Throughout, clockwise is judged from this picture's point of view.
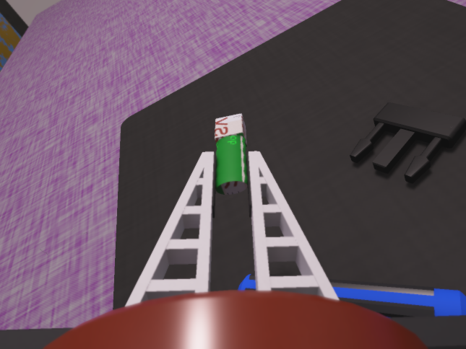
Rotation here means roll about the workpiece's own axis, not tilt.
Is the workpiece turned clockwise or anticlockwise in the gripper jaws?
Anticlockwise
